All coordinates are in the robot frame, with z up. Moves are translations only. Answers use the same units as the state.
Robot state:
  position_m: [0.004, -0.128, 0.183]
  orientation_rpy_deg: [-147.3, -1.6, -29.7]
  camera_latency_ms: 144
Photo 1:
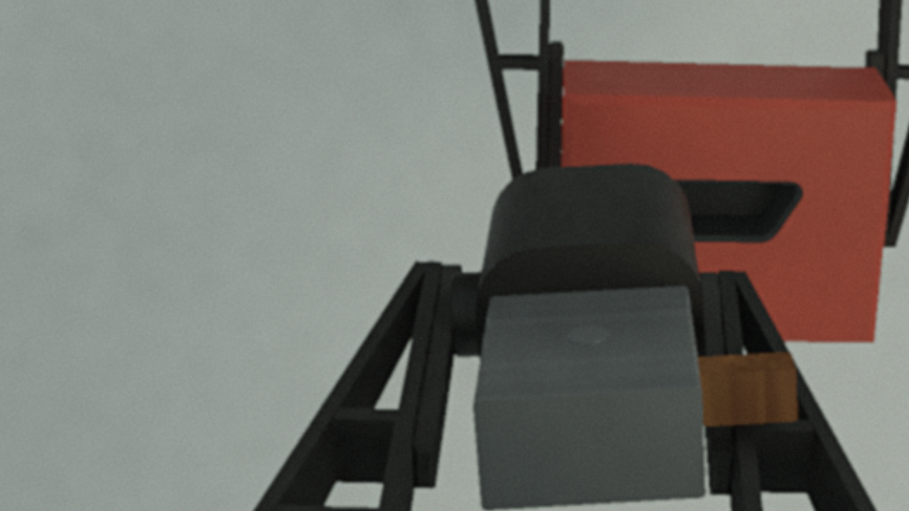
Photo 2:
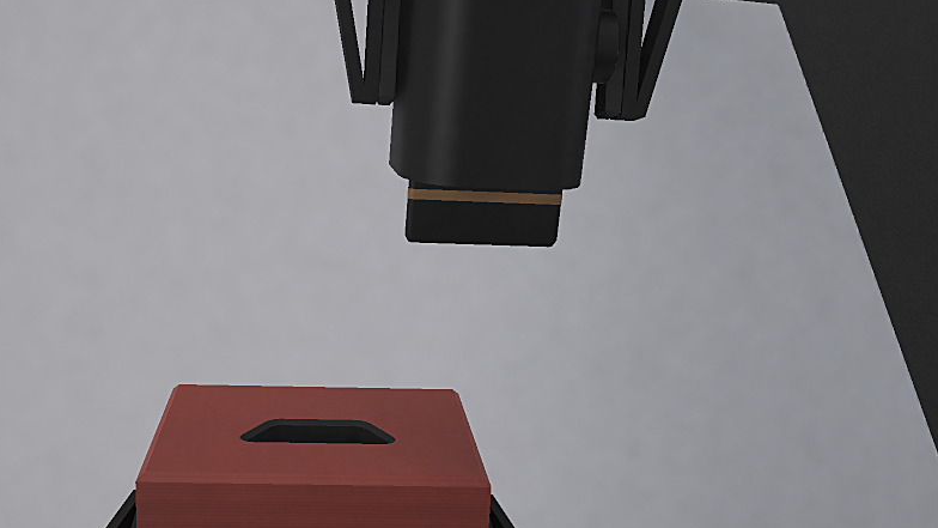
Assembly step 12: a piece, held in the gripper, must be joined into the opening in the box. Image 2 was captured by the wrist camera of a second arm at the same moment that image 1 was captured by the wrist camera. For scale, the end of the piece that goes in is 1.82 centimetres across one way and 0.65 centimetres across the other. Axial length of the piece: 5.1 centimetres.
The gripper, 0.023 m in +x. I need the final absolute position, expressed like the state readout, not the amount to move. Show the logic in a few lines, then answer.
Now at [0.004, -0.128, 0.183]
Move by [0.023, 0.000, 0.000]
x: 0.004 + 0.023 = 0.027
y: -0.128 + 0.000 = -0.128
z: 0.183 + 0.000 = 0.183
Answer: [0.027, -0.128, 0.183]
